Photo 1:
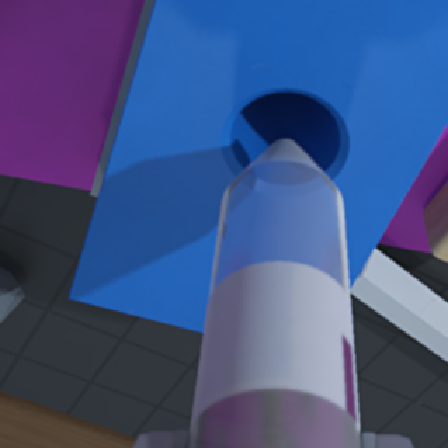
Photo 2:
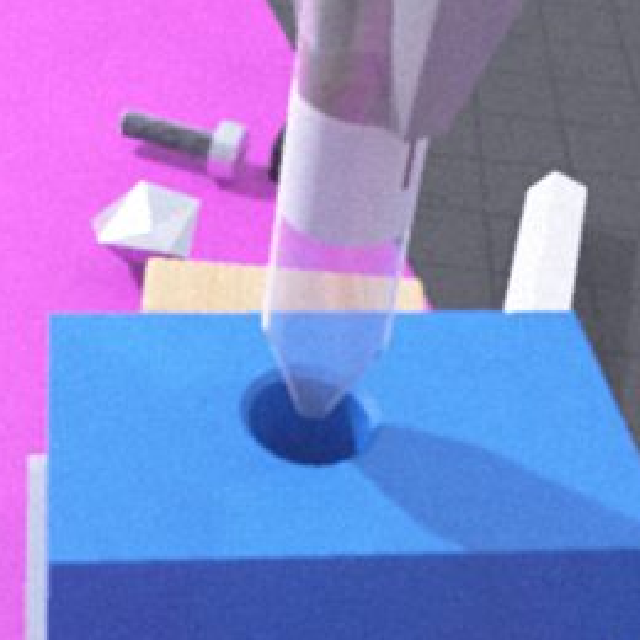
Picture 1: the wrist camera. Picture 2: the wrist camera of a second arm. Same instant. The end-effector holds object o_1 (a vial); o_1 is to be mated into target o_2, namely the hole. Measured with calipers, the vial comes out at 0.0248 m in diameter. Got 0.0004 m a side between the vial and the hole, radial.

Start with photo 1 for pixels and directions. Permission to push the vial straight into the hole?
Yes. It's lined up and straight, so push it straight in.
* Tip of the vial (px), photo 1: (284, 150)
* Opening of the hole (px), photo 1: (285, 145)
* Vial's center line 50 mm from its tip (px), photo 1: (279, 308)
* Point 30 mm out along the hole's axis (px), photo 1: (282, 228)
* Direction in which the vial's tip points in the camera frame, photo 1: [-0.03, -0.61, 0.79]
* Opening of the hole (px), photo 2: (310, 413)
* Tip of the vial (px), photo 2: (312, 407)
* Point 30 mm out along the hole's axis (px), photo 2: (328, 302)
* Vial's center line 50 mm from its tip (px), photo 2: (344, 212)
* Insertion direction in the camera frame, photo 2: [-0.08, 0.82, 0.57]
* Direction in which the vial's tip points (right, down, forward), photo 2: [-0.08, 0.82, 0.57]
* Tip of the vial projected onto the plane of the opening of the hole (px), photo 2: (311, 414)
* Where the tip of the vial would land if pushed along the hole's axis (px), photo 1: (284, 146)
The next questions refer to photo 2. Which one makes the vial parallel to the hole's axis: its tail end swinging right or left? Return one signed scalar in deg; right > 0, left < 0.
0
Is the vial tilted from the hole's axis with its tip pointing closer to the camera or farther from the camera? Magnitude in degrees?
0°
